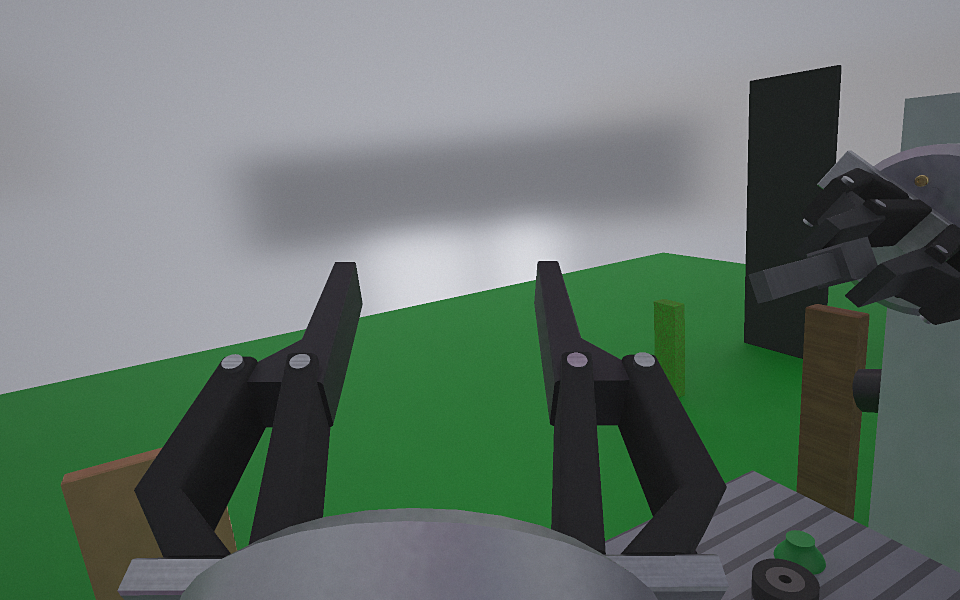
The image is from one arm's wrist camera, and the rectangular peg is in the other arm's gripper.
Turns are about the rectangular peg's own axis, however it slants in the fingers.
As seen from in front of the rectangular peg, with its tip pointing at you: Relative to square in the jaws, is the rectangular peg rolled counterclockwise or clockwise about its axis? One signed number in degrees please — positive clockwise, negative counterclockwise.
29

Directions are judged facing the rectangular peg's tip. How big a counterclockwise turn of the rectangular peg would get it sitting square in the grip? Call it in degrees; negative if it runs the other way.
29

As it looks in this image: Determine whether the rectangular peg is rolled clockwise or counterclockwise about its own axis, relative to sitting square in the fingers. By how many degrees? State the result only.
Clockwise, 29 degrees
